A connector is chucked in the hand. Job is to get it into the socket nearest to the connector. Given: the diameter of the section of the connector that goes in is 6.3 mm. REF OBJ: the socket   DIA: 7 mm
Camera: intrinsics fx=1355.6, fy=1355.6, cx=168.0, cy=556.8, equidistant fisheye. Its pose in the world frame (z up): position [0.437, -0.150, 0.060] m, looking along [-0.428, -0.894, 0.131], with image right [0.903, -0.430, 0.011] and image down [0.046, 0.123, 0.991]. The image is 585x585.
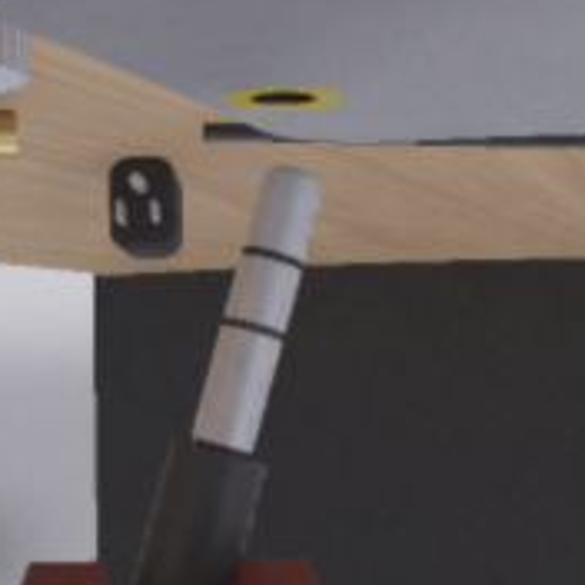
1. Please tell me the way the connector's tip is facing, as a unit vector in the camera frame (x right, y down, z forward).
[0.26, -0.96, -0.09]
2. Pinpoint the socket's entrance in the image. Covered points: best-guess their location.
(283, 98)
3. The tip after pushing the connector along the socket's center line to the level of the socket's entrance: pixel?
(294, 98)
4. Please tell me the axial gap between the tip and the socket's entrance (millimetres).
7.8
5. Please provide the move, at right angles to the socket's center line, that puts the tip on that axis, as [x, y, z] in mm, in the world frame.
[-1.0, 0.5, 0.0]
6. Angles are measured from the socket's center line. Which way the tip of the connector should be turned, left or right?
It should be turned to the left.
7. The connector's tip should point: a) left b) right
a
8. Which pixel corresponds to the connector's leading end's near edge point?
(296, 167)
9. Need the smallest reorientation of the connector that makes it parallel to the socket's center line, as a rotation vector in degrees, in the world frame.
[9, 13, 0]
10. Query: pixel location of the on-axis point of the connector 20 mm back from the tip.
(245, 358)
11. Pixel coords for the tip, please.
(295, 171)
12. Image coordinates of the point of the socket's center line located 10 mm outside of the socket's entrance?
(285, 193)
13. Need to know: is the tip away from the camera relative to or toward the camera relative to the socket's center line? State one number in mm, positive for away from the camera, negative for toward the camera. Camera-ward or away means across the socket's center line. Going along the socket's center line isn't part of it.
+0.1
